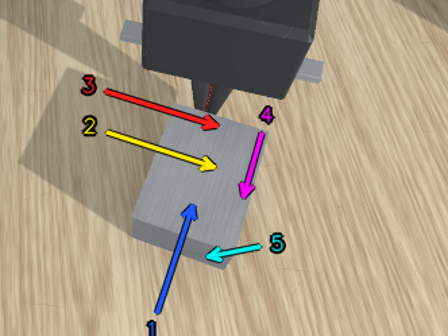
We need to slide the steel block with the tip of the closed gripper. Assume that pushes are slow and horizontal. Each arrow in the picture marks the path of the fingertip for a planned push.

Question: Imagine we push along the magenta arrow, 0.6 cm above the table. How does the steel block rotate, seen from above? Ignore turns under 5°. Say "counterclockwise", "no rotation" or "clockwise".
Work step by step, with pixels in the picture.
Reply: The push goes from (261, 134) to (243, 195).
In the picture, it goes mostly down.
The center of mass is at (199, 185). Projected to the push's height, it's at (196, 194).
The push's line passes right of the center of mass.
Pushing down, right of the center of mass, turns it clockwise.
Answer: clockwise
